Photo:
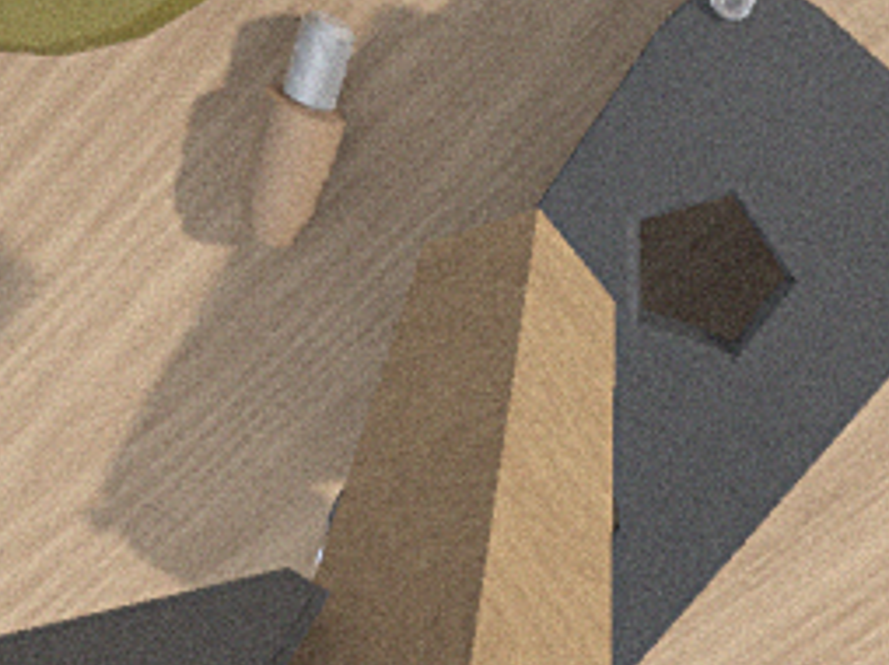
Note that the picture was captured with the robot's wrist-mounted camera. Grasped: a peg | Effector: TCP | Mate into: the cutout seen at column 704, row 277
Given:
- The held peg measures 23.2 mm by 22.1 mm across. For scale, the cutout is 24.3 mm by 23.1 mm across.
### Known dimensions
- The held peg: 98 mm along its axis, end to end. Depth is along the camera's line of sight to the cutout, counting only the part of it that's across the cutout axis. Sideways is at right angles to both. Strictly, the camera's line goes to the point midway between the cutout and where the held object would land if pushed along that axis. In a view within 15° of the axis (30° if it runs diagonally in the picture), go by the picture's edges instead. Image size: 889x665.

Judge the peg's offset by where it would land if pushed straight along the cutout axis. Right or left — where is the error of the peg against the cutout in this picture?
Left

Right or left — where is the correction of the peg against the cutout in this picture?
Right

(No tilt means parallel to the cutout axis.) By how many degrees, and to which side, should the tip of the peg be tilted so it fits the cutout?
8° to the right

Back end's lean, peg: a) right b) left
a
